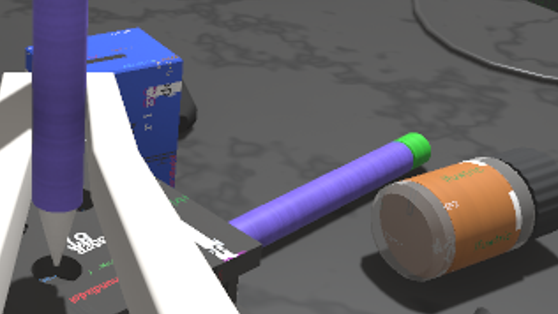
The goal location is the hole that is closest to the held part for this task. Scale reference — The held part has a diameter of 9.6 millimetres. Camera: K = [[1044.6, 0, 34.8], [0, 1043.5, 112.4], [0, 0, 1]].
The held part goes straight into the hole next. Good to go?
Yes. It's lined up and straight, so guide it straight in.
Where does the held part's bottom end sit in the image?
[56, 264]
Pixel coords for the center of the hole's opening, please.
[56, 269]
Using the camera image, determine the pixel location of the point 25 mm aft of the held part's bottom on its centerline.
[58, 153]
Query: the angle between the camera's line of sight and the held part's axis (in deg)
54
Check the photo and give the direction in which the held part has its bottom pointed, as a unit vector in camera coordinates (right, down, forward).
[0.00, 0.89, 0.46]
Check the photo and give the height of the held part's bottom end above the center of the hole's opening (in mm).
1
